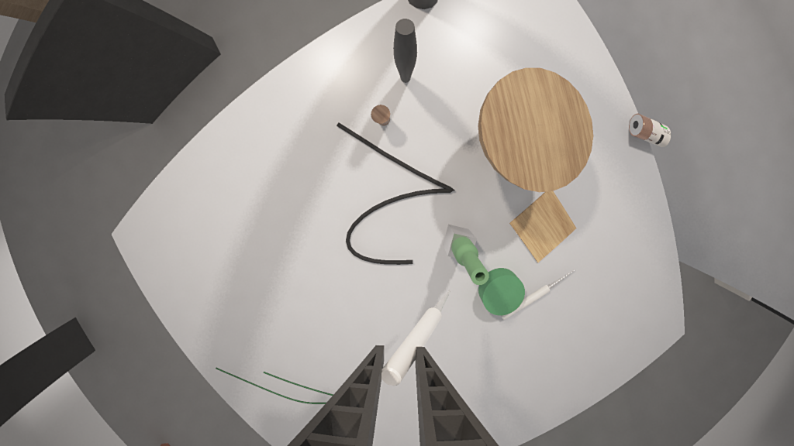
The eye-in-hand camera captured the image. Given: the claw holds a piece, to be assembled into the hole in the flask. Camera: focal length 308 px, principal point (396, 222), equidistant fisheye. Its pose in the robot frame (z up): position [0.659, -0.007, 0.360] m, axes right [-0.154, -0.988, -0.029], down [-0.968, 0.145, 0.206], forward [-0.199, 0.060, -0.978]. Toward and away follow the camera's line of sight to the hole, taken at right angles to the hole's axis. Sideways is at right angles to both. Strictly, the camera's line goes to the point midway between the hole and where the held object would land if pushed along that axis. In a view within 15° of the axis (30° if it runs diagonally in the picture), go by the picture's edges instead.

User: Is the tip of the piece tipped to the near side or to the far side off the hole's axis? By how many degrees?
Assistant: far side, 12°
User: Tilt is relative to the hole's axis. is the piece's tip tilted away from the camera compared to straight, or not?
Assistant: yes
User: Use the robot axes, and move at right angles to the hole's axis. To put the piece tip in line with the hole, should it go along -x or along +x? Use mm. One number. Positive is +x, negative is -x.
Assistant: 7.5
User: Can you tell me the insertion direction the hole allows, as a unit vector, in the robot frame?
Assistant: [0.00, 0.00, -1.00]
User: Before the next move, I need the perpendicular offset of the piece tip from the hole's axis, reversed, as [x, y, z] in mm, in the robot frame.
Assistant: [7.5, -26.4, 0.0]
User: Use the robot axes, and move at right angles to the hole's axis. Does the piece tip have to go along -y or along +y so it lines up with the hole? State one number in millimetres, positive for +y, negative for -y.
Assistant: -26.4
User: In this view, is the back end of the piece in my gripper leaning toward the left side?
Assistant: Yes
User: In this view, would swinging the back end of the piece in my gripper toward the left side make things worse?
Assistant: Yes
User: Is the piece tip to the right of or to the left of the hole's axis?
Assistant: left
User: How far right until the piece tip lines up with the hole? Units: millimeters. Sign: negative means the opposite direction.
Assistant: 27.4
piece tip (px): (449, 290)
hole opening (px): (480, 276)
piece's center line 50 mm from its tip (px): (432, 316)
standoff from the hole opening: 1.5 mm
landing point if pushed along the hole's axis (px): (449, 290)
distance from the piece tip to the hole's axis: 27.4 mm
